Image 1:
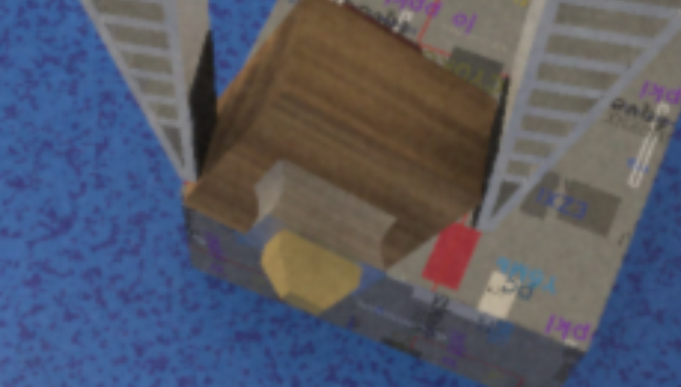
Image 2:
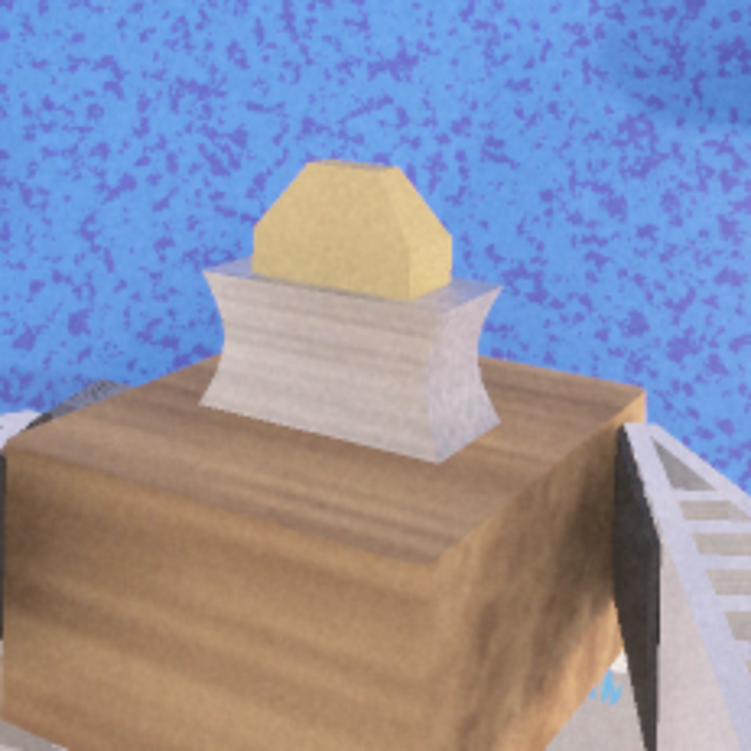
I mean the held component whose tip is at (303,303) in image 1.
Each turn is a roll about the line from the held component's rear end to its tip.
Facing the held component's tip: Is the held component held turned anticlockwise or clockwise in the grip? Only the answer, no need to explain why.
clockwise
